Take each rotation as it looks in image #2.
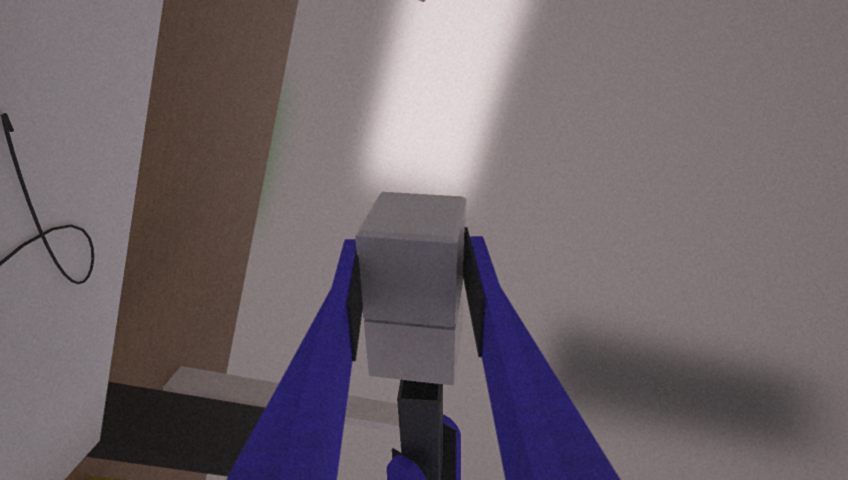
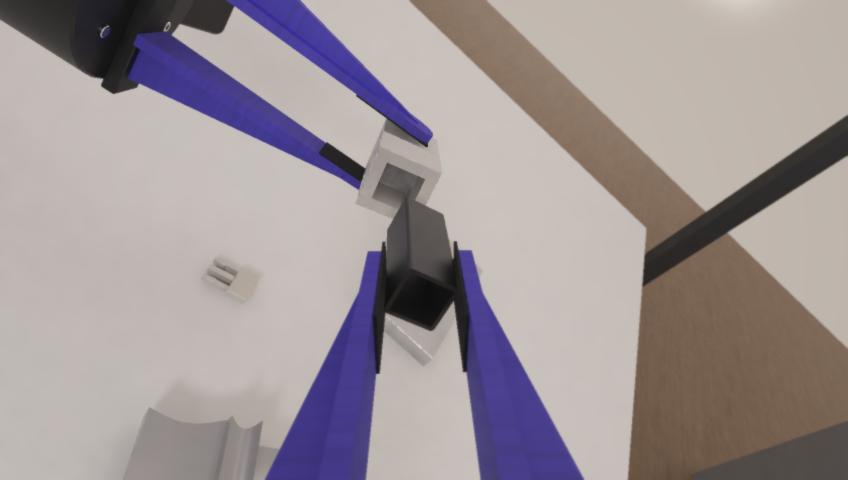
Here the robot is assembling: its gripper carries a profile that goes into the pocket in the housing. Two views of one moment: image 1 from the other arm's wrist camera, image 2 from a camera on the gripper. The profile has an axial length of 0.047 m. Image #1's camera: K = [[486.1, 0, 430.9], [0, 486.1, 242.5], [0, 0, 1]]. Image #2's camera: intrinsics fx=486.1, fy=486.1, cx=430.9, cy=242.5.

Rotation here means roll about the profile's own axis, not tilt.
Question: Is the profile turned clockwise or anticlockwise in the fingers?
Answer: Clockwise
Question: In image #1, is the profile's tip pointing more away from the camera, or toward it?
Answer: Toward
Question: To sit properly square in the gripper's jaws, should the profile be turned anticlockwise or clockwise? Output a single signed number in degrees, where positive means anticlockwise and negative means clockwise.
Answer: 28.9
